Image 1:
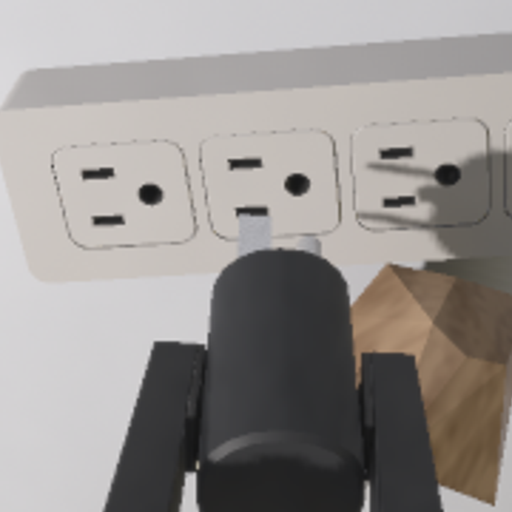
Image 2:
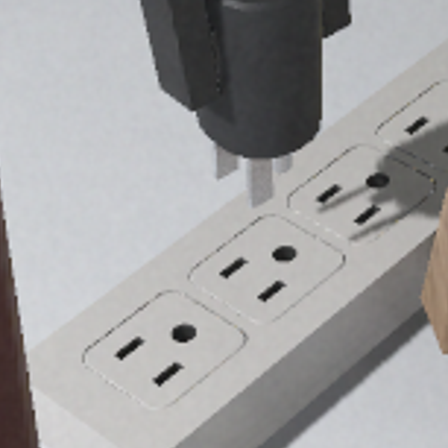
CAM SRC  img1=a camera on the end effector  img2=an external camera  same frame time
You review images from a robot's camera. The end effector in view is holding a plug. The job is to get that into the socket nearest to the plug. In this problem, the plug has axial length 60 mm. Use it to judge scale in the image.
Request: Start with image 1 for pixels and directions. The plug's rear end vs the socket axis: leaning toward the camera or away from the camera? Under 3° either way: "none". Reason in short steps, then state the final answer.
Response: If it were straight, the plug would be seen about 35° from end-on
It's seen about 39° from end-on
Its rear end leans 39 - 35 = 4° away from the camera, so its leading end points toward the camera
=> away
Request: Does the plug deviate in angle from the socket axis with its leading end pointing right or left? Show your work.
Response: Leading end at (280, 242)
50 mm back along its center line: (280, 444)
If it were straight, that would be at (267, 428)
The difference has a component of 14.4 px right
At about 6.32 px/mm, that's 14.4 / 6.32 = 2.3 mm
Its rear end leans asin(2.3 / 50) = 3° that way, so its leading end points left
=> left
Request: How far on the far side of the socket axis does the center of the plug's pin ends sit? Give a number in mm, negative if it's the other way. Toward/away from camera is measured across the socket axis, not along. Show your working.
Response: Image 1: leading end at (280, 242), socket at (271, 186)
Image 2: leading end at (261, 179), socket at (267, 267)
Let g be the gap along the axis, d the offset away from image 1's camera, and s the offset to the right in image 1
s ≈ 2.8 mm
In image 1 it looks 11.1 mm out along the axis: 0.53 g + 0.85 d - 0.01 s = 11.1
In image 2 it looks 20.3 mm out along the axis: 0.73 g - 0.59 d + 0.35 s = 20.3
Solving: g = 24.6 mm, d = -2.3 mm
=> -2.3
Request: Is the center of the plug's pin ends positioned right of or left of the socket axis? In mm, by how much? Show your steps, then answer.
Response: Leading end at (280, 242), socket at (271, 186)
Gap along the axis ≈ 24.6 mm
Pushed straight in, it lands at (284, 178)
Its miss has a component of 12.5 px right
Scale that way ≈ 4.46 px/mm
Offset = 12.5 / 4.46 = 2.8 mm
=> right, 2.8 mm
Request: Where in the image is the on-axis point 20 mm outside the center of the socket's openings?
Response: (266, 238)
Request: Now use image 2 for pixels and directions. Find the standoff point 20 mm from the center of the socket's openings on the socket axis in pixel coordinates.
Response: (259, 204)
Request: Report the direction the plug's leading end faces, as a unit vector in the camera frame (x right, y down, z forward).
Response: [-0.01, 0.76, 0.65]
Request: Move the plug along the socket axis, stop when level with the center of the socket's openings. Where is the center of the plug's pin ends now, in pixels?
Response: (271, 256)
